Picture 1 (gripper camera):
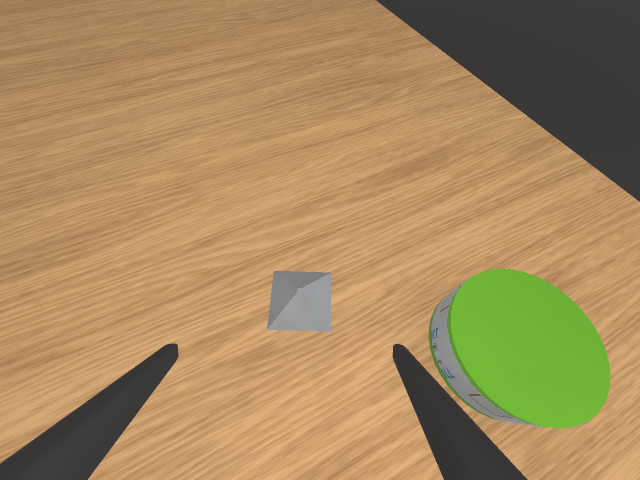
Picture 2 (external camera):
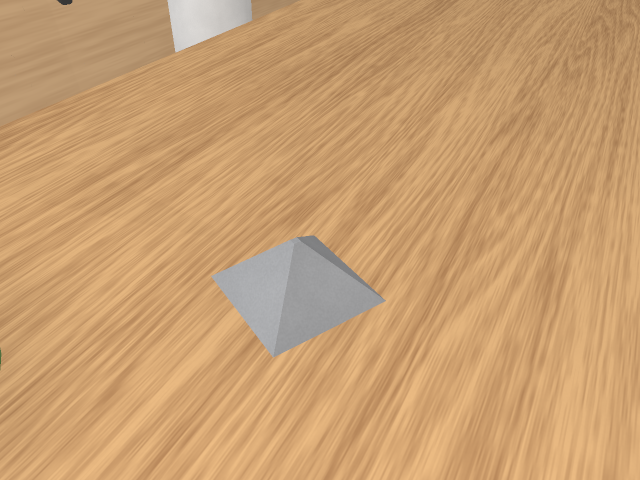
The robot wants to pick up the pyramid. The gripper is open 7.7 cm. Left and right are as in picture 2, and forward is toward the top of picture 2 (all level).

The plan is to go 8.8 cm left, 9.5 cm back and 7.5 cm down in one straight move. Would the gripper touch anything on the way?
Yes.
